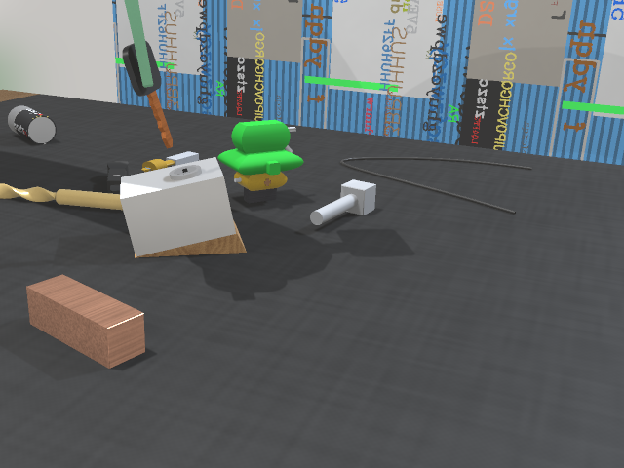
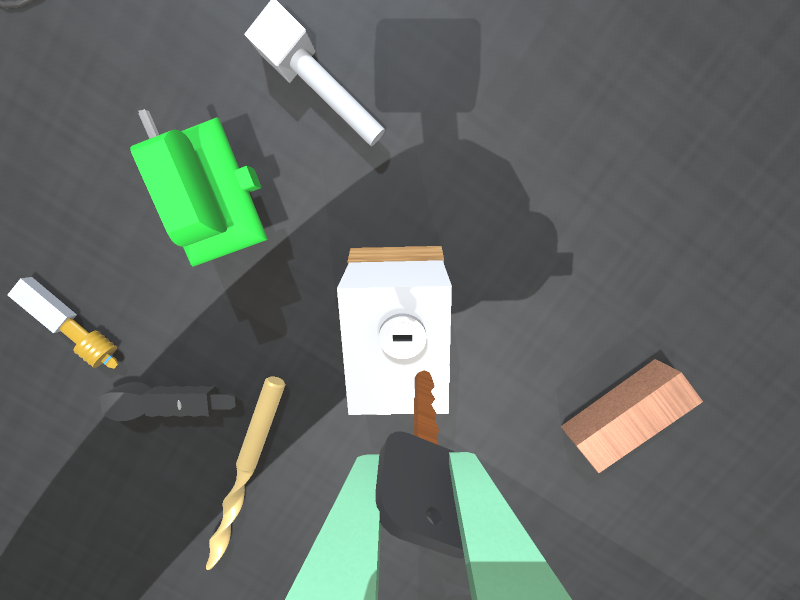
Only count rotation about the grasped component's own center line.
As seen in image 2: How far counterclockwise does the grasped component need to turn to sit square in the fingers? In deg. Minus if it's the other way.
+28

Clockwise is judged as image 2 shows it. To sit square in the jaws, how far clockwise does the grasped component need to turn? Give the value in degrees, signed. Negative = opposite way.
-28
